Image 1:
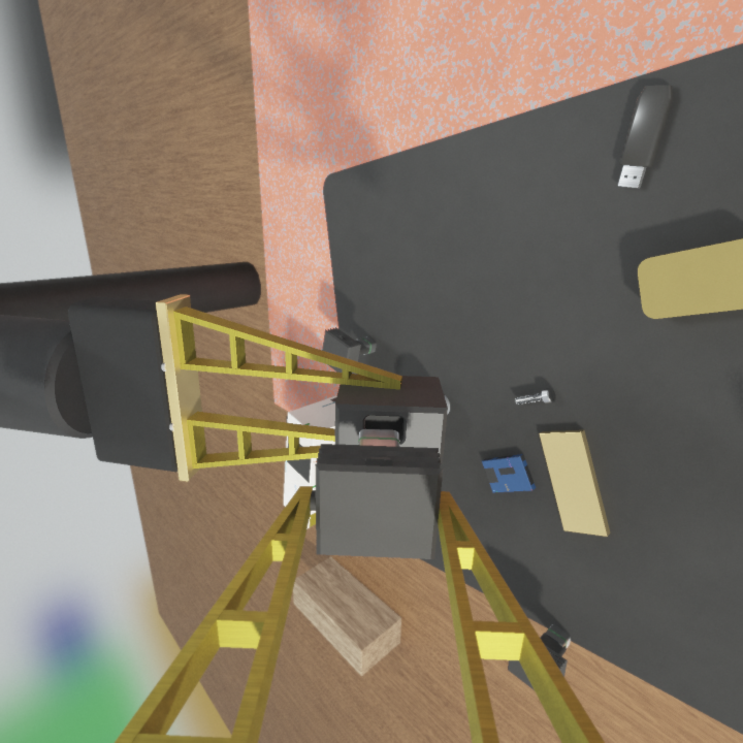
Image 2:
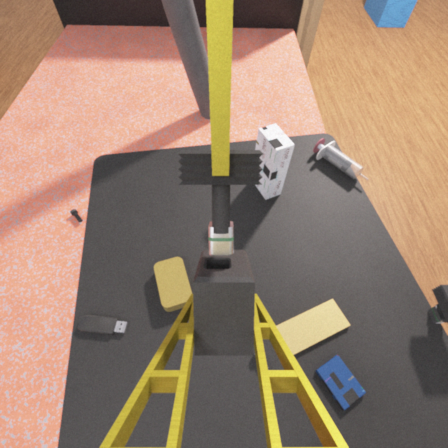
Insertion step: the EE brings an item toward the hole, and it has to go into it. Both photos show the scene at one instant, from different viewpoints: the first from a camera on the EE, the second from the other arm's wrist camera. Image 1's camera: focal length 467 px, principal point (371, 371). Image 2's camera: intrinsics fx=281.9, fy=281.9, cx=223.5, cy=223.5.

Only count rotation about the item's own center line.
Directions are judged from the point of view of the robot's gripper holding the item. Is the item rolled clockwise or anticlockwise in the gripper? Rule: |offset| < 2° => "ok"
ok
